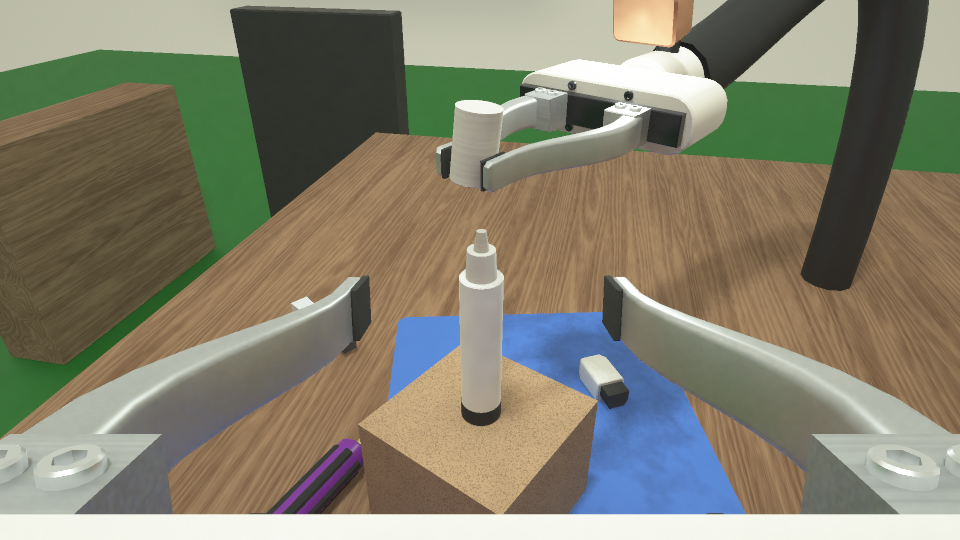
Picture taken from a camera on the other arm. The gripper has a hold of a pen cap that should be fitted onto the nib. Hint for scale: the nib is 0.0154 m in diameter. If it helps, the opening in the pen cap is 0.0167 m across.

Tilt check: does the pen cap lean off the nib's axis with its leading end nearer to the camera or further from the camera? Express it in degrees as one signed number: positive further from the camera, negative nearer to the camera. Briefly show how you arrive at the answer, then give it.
Leading end at [472, 179]
30 mm back along its center line: [479, 109]
If it were straight, that would be at [471, 108]
The difference has a component of 0.1 px nearer to the camera
At about 0.67 px/mm, that's 0.1 / 0.67 = 0.1 mm
Its top leans asin(0.1 / 30) = 0° that way
Final answer: 0
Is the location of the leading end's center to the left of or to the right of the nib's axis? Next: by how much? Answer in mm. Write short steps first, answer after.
Leading end at [472, 179], nib at [481, 230]
Gap along the axis ≈ 27.8 mm
Pushed straight on, it lands at [472, 237]
Its miss has a component of 8.8 px to the left
Scale that way ≈ 2.19 px/mm
Offset = 8.8 / 2.19 = 4.0 mm
Final answer: left, 4.0 mm
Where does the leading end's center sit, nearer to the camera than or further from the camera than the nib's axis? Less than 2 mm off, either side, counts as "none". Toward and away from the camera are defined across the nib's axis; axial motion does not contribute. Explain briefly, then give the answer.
Leading end at [472, 179], nib at [481, 230]
Gap along the axis ≈ 27.8 mm
Pushed straight on, it lands at [472, 237]
Its miss has a component of 6.2 px nearer to the camera
Scale that way ≈ 0.99 px/mm
Offset = 6.2 / 0.99 = 6.3 mm
Final answer: nearer
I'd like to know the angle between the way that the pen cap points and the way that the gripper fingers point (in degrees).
86°
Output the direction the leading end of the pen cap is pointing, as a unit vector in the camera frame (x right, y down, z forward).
[-0.11, 0.86, 0.51]
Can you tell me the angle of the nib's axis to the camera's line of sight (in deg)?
63°
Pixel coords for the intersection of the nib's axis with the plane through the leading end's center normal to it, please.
[481, 173]
